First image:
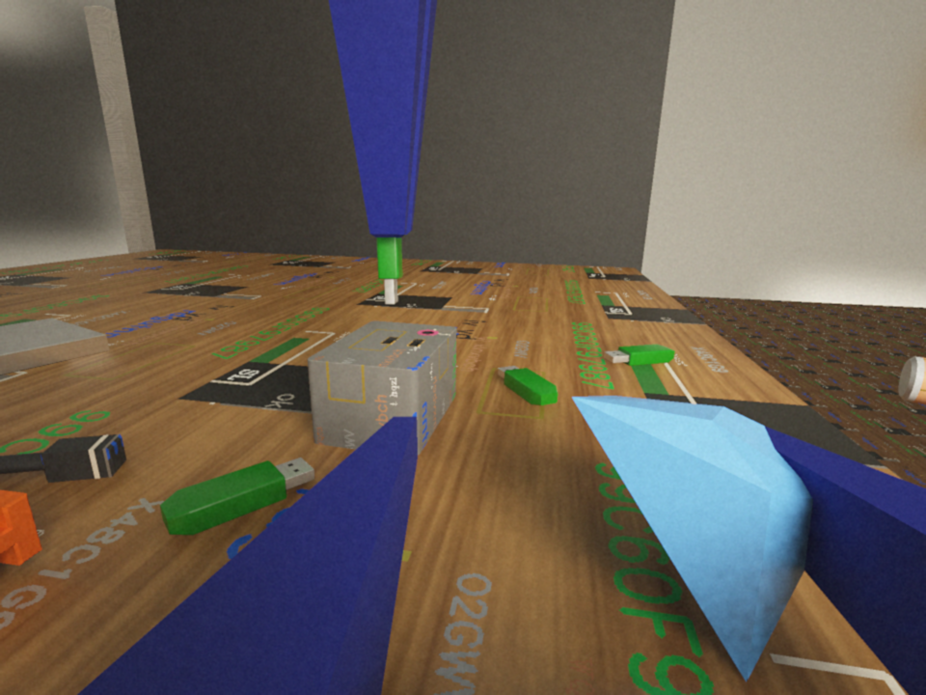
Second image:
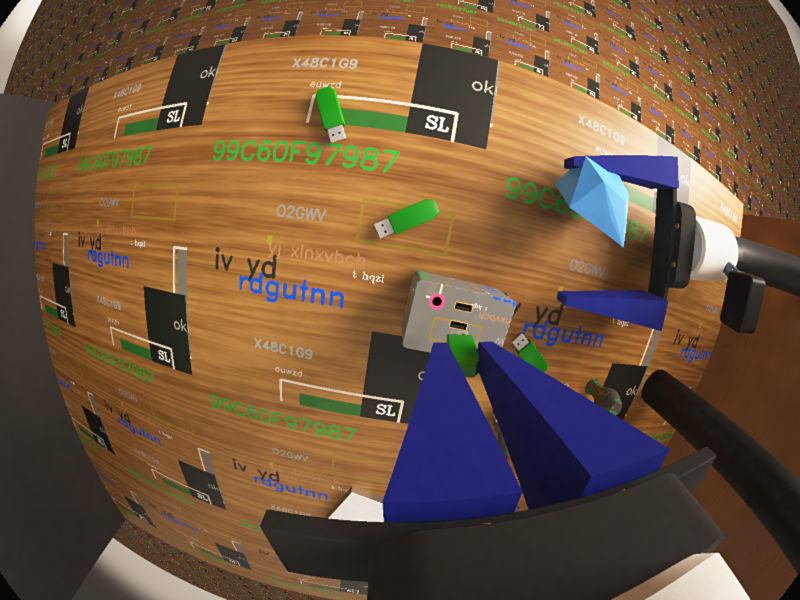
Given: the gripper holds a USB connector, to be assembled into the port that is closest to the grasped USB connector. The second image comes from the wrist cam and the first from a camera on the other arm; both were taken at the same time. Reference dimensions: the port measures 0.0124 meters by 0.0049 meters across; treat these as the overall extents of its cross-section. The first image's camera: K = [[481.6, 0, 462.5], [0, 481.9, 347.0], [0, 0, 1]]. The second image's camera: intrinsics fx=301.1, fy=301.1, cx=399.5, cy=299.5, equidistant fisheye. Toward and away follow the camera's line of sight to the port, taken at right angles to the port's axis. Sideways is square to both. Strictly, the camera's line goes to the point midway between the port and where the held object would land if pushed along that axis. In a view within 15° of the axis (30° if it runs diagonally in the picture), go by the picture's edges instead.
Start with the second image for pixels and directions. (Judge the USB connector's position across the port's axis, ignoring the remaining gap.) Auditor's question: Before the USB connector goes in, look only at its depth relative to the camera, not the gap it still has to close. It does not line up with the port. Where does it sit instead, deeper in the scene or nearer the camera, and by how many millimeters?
Nearer the camera, 2.4 mm

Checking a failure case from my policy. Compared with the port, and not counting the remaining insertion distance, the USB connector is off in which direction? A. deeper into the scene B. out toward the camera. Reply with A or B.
B

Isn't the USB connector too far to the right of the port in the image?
No

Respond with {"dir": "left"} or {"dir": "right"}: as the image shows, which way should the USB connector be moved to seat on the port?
{"dir": "right"}

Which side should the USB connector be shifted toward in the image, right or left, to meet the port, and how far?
Right, 2.8 mm

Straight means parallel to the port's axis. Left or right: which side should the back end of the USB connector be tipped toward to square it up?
Right

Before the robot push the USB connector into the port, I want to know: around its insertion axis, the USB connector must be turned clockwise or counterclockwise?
Clockwise

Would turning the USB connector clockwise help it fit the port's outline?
Yes.

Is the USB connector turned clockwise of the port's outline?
No.
